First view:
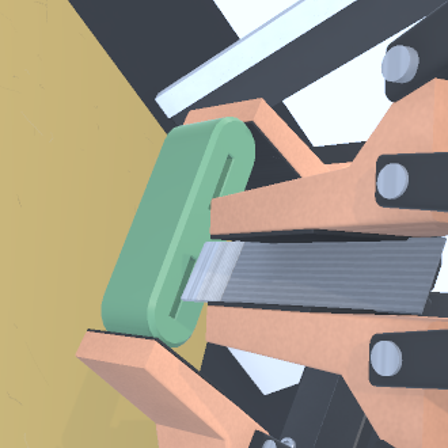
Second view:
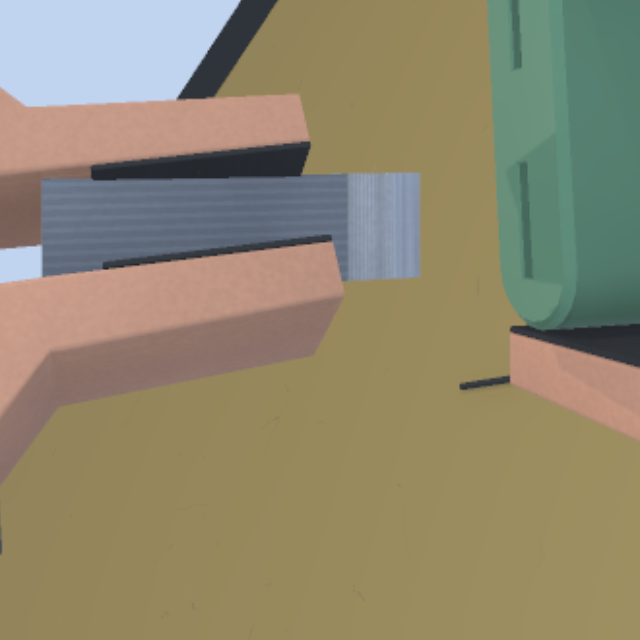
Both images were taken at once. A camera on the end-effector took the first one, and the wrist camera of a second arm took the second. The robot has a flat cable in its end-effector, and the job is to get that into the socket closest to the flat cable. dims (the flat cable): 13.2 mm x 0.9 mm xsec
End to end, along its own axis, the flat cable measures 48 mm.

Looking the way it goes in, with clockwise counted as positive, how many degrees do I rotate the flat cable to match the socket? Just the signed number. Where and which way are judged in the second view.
-4

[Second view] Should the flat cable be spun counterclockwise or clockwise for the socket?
Counterclockwise

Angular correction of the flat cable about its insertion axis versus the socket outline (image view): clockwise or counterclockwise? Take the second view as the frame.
counterclockwise

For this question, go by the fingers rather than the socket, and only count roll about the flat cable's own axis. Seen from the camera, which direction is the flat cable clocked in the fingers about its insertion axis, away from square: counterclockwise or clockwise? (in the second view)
clockwise

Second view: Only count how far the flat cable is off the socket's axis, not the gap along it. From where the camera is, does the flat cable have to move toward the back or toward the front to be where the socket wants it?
front

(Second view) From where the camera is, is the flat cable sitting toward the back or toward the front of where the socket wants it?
back
